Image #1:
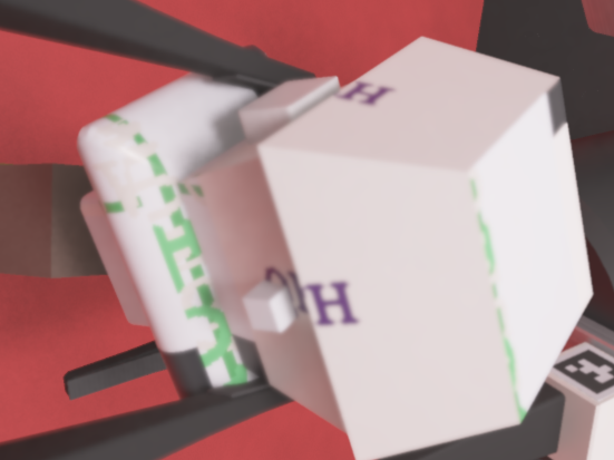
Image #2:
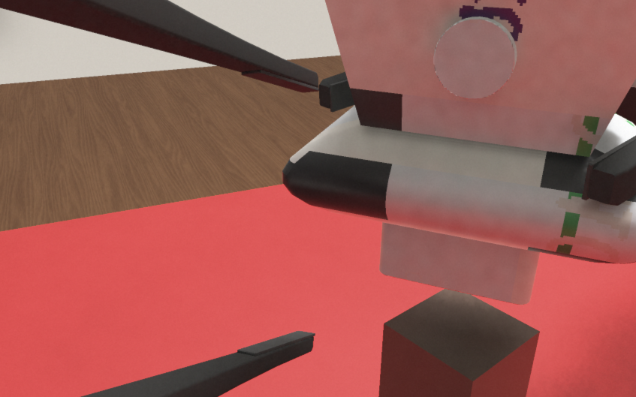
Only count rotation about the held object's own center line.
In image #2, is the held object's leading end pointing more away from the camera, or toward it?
away
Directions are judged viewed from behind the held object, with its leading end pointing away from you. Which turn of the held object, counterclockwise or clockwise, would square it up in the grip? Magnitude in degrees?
clockwise, 27 degrees
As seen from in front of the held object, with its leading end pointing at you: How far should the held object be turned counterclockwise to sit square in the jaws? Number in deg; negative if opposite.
27
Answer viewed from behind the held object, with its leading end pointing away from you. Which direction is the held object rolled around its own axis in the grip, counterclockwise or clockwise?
counterclockwise
